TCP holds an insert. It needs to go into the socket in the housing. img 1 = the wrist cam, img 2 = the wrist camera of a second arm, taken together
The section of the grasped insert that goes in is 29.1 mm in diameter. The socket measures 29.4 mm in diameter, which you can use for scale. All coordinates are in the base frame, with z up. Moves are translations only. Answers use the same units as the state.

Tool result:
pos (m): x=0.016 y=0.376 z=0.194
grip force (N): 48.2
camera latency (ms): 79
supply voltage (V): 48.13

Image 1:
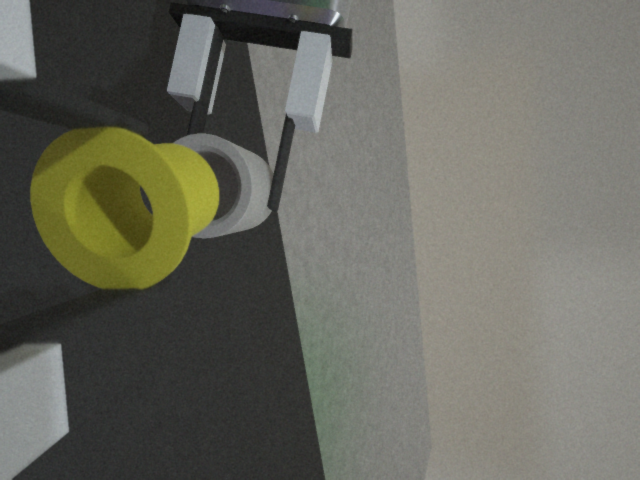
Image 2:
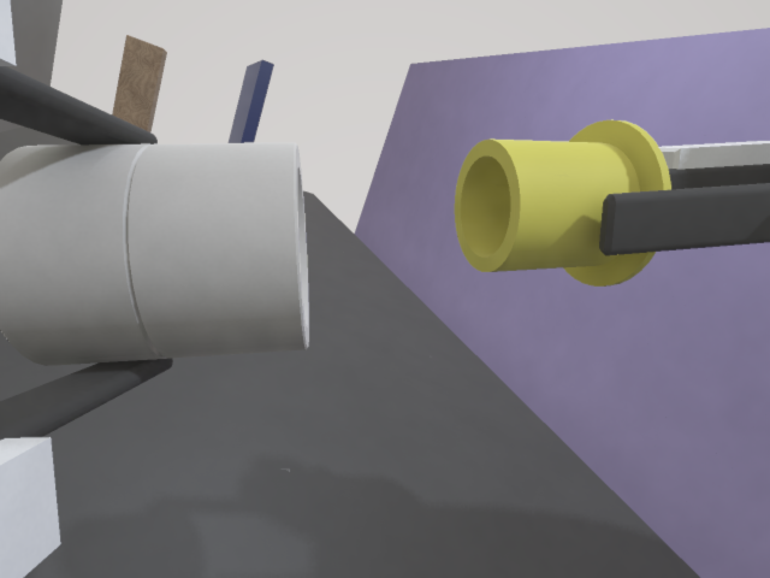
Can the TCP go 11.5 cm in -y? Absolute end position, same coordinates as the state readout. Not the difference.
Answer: x=0.016 y=0.261 z=0.194
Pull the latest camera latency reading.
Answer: 79 ms
